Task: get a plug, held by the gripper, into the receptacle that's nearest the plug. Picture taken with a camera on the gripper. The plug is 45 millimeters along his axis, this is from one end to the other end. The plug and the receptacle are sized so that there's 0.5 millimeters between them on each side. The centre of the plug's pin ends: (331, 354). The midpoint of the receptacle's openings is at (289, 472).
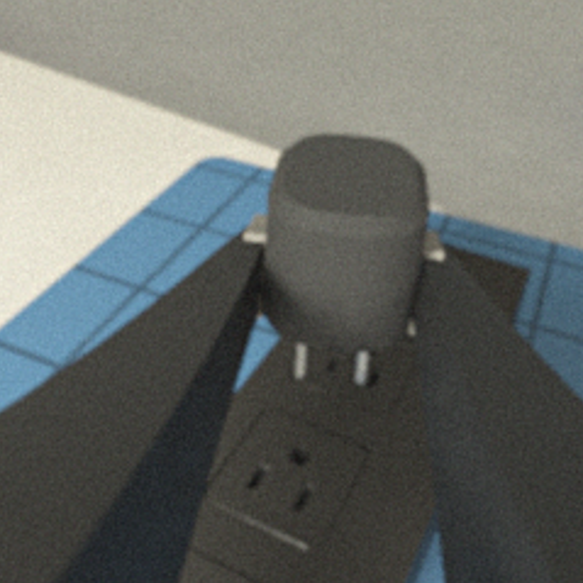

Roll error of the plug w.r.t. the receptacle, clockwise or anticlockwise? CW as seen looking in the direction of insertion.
anticlockwise

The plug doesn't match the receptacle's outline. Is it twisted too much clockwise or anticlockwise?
anticlockwise

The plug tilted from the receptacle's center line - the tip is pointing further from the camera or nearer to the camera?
nearer

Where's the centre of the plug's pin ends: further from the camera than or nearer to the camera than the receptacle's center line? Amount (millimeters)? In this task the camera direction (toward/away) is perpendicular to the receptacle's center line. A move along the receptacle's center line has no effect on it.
0.8 mm nearer

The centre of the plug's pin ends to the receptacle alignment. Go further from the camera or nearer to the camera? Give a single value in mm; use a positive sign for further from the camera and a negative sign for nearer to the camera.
0.8
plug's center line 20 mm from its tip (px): (339, 280)
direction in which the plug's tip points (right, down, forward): [-0.06, 0.85, 0.53]
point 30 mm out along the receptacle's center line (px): (295, 387)
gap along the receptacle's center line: 41.9 mm
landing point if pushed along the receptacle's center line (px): (318, 477)
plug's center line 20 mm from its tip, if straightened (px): (339, 282)
